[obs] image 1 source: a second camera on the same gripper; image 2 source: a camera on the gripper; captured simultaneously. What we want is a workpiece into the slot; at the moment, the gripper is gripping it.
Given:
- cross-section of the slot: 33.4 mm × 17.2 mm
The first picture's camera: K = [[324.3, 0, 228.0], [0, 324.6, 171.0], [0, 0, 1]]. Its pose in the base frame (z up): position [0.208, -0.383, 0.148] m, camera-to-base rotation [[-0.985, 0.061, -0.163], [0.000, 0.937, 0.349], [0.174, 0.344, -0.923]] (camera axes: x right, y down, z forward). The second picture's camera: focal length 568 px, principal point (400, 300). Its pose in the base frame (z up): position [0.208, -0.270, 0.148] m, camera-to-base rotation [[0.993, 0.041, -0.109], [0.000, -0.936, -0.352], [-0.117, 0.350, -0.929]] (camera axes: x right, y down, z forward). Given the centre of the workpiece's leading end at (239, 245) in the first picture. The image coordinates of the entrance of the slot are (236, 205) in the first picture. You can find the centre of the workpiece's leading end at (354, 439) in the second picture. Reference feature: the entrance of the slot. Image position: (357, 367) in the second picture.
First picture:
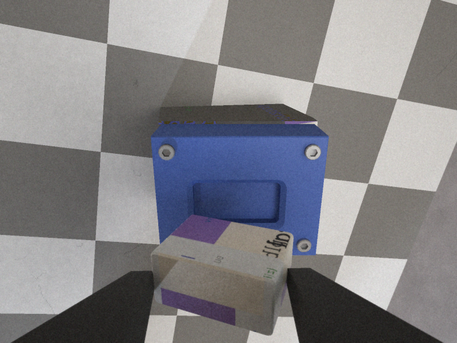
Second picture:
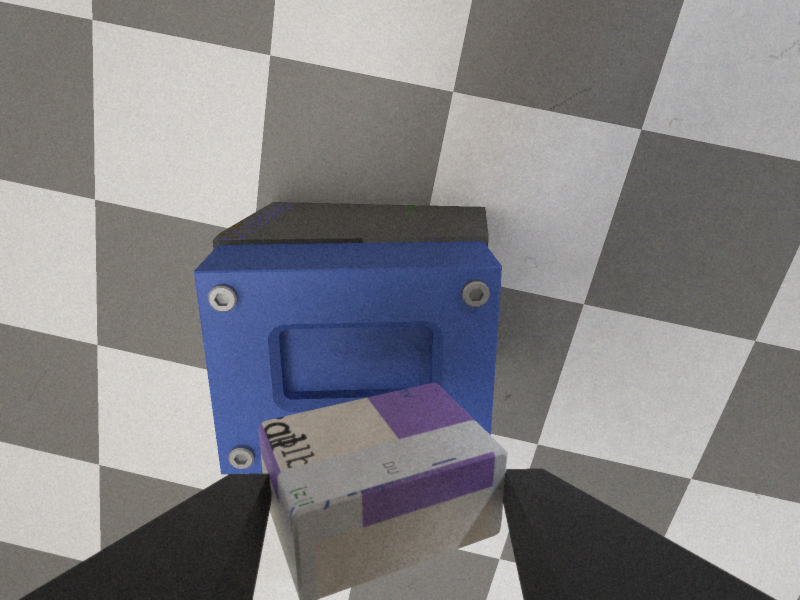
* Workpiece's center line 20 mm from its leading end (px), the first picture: (212, 287)
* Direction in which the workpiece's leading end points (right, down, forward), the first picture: [0.36, -0.32, 0.88]
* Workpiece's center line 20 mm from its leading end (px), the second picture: (402, 514)
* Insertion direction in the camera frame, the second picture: [-0.05, -0.35, 0.93]
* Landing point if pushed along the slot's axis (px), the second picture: (357, 367)
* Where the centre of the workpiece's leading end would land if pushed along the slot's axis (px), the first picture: (236, 205)

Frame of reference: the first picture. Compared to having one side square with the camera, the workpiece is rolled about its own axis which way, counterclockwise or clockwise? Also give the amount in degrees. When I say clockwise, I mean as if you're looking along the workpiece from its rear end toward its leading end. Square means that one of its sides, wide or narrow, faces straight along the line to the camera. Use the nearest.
Counterclockwise, 27 deg

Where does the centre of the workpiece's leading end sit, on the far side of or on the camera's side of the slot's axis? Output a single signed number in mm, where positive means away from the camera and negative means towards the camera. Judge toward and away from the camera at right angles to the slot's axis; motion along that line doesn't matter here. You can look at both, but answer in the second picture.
-0.1
